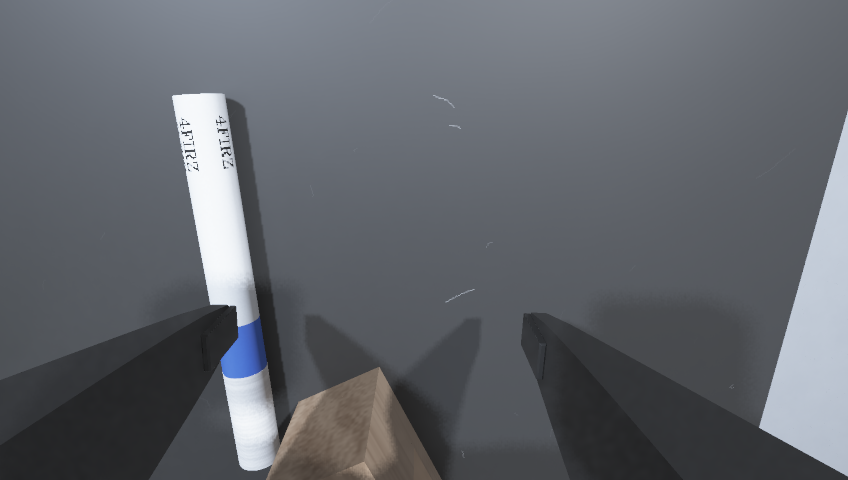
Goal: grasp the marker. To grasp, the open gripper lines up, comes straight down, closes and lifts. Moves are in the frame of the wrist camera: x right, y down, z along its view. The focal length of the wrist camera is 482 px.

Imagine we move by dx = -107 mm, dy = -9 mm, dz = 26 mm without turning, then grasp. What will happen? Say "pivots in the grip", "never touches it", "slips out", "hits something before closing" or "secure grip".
hits something before closing
